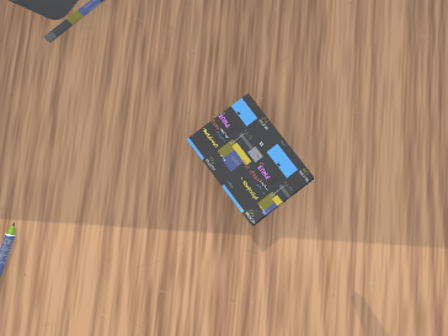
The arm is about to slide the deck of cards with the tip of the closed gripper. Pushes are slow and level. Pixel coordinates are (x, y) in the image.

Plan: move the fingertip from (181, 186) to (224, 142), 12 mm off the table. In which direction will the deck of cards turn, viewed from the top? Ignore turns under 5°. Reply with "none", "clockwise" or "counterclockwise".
clockwise
